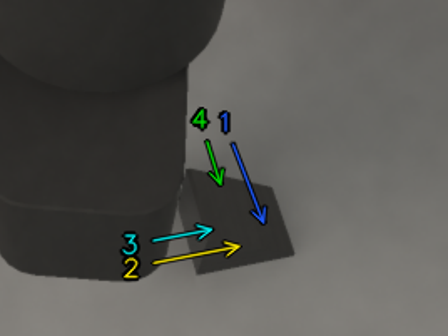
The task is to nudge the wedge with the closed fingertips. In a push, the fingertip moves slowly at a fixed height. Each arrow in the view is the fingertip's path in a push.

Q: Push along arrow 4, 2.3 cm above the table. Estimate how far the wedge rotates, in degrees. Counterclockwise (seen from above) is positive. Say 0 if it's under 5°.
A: 0
